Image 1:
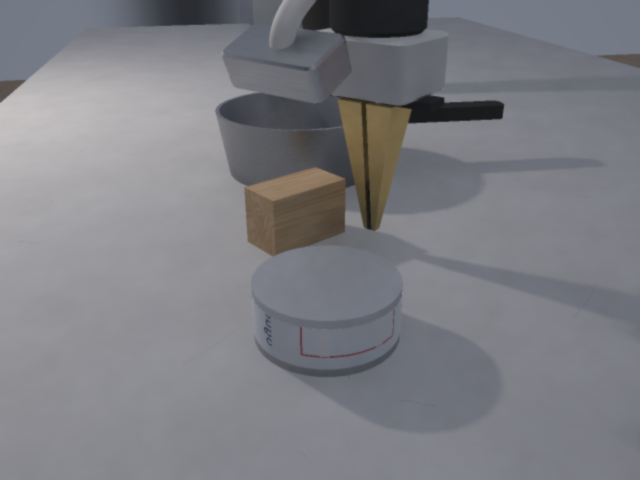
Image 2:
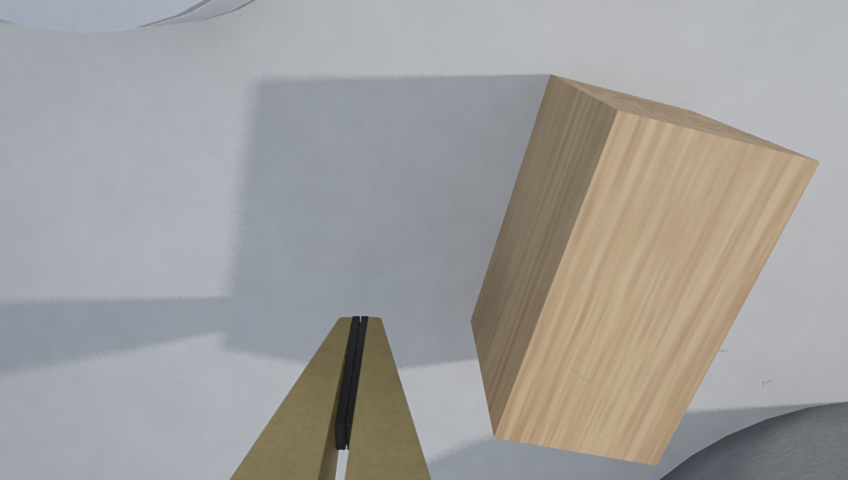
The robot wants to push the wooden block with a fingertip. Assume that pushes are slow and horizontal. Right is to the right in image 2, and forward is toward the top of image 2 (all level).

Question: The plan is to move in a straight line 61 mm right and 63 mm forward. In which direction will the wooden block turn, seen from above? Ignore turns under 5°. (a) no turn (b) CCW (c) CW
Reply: c
